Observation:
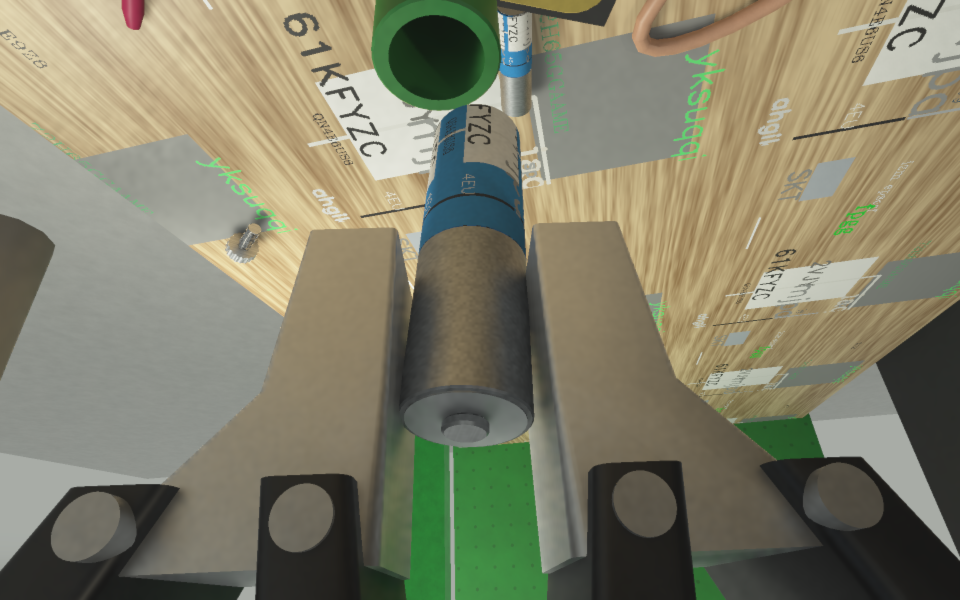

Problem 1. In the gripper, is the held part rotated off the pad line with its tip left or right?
right
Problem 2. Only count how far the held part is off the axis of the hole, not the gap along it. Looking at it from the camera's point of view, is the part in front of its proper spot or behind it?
behind
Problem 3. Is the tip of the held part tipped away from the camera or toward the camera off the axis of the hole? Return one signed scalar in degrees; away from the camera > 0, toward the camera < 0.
11
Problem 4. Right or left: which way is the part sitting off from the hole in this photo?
right
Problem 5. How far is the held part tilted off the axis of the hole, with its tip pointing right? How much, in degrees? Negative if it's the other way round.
4
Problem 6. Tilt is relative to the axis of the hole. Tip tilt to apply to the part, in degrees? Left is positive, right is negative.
+4°
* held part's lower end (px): (477, 142)
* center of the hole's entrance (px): (436, 61)
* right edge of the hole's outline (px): (484, 60)
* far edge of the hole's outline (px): (439, 100)
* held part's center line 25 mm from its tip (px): (472, 250)
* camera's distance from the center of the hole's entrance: 9.1 cm
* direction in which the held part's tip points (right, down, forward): [0.02, -0.78, 0.63]
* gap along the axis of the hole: 0.0101 m
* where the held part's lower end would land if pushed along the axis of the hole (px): (475, 100)
